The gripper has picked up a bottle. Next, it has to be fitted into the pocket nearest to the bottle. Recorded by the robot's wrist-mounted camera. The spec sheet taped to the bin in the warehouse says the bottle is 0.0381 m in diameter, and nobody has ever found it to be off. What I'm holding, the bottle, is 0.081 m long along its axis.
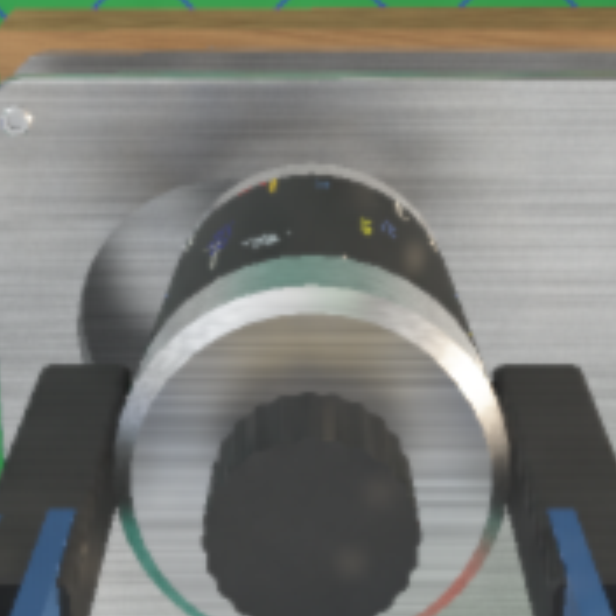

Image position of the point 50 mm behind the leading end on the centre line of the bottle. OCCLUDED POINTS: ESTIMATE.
[311, 418]
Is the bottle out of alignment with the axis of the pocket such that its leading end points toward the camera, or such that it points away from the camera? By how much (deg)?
away, 1.2°
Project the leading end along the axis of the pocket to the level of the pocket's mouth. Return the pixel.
[310, 289]
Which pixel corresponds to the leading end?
[311, 296]
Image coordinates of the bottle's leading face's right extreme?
[432, 289]
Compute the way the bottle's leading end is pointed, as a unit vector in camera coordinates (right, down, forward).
[0.00, -0.33, 0.94]
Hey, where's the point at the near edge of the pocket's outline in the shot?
[218, 179]
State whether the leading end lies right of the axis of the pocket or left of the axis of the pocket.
right
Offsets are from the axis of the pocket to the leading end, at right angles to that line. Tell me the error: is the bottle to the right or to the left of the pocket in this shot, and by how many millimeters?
To the right, 11.7 millimeters
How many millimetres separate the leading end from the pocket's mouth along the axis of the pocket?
3.7 mm
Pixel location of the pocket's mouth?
[230, 330]
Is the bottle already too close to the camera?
Yes
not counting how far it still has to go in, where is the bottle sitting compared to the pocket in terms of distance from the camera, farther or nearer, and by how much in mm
nearer, 5.3 mm
